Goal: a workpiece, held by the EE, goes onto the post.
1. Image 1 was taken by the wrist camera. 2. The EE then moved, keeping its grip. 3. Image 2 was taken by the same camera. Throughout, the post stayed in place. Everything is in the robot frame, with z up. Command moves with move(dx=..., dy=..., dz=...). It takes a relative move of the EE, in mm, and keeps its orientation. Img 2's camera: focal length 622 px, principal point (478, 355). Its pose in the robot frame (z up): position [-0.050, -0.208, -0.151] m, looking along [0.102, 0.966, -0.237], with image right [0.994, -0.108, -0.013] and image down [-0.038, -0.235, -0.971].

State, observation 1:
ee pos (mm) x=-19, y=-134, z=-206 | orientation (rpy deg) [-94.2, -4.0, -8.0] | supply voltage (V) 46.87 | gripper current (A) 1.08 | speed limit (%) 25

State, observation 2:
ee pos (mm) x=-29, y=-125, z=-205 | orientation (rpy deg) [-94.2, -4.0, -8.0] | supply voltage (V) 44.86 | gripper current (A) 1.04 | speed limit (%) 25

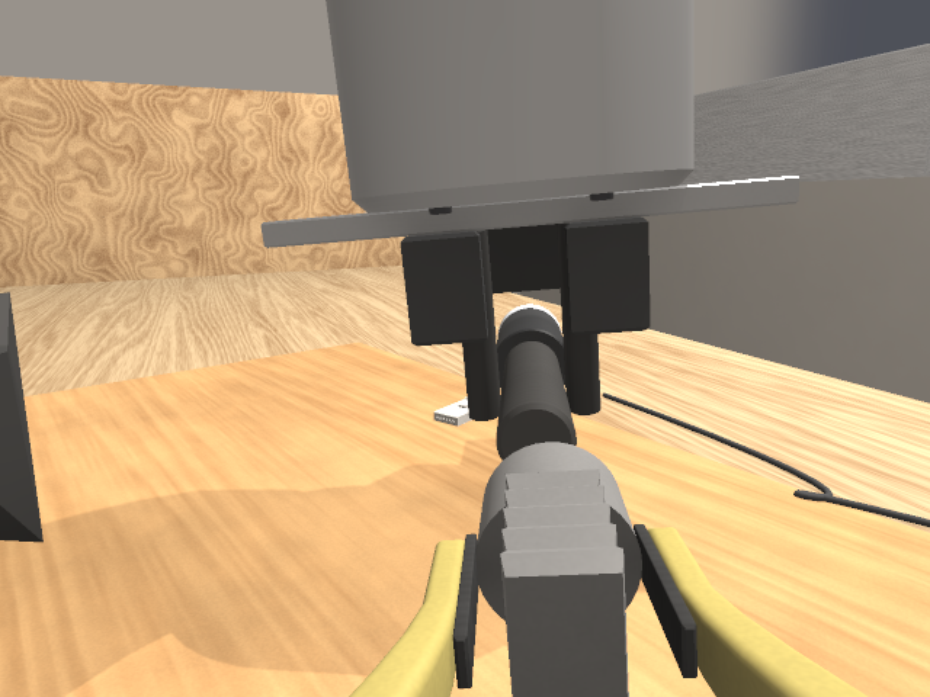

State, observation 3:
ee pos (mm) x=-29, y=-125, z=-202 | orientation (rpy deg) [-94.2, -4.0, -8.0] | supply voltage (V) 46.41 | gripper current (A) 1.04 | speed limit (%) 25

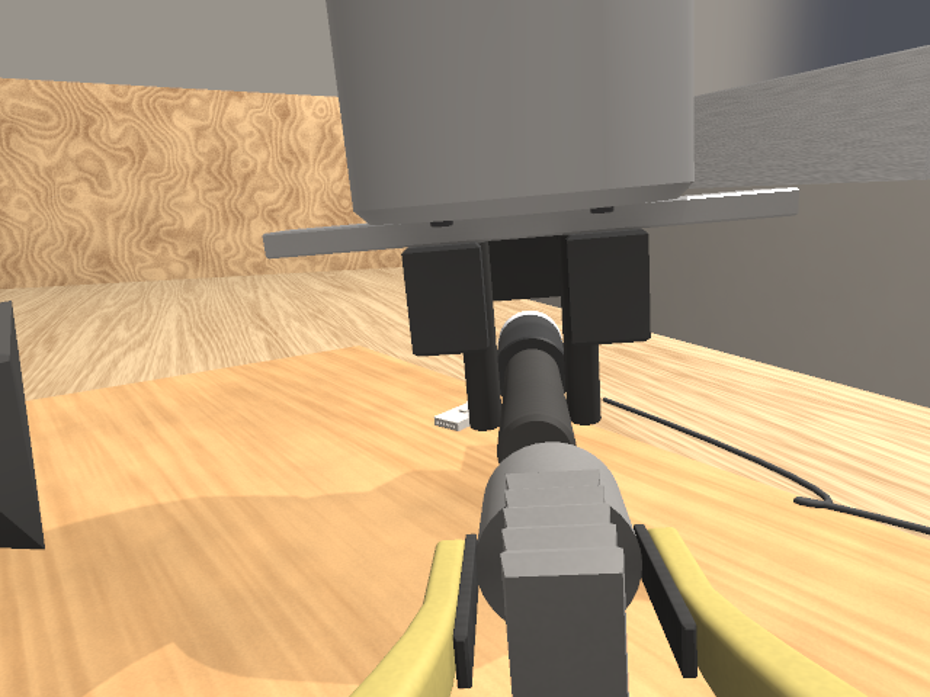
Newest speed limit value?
25%

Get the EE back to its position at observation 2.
move(dx=0, dy=0, dz=-3)

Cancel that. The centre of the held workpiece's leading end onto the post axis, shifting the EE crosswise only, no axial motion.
move(dx=-2, dy=0, dz=-1)
